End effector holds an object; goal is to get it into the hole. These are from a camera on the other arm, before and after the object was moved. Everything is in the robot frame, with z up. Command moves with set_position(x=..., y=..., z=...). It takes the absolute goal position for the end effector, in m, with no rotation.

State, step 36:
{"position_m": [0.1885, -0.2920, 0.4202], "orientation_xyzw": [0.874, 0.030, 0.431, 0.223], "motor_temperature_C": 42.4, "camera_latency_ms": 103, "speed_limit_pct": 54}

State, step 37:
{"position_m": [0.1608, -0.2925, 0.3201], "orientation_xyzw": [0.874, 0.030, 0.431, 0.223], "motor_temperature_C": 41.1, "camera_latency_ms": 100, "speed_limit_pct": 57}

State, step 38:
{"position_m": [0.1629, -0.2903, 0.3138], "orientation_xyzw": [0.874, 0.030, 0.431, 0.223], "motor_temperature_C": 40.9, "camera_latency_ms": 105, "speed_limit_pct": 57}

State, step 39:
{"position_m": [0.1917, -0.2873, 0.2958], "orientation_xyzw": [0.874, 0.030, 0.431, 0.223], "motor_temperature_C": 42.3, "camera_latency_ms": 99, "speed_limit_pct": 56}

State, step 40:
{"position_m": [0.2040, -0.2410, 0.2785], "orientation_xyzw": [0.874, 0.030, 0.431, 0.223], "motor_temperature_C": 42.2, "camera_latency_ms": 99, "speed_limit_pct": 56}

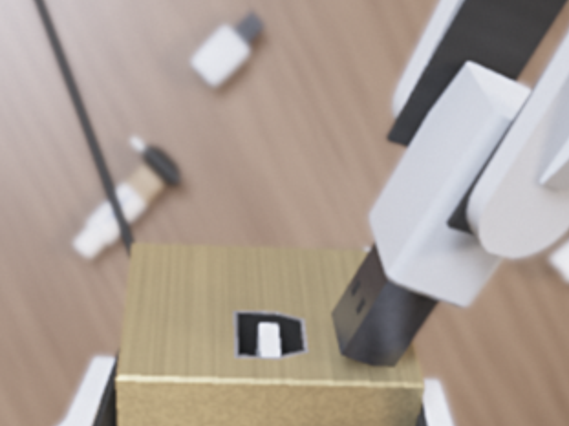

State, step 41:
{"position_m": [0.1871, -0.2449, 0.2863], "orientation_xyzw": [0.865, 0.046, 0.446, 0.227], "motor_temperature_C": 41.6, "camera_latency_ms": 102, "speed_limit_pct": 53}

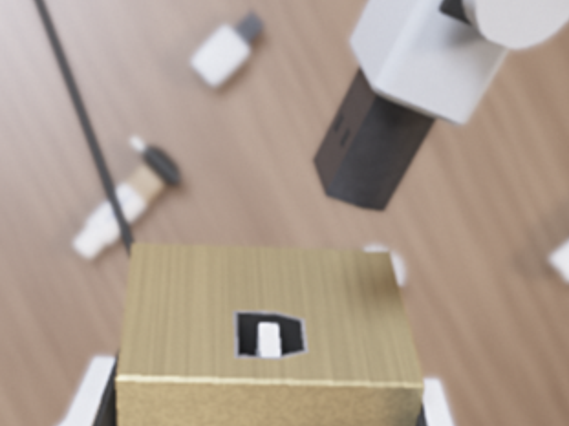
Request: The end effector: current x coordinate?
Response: 0.1871
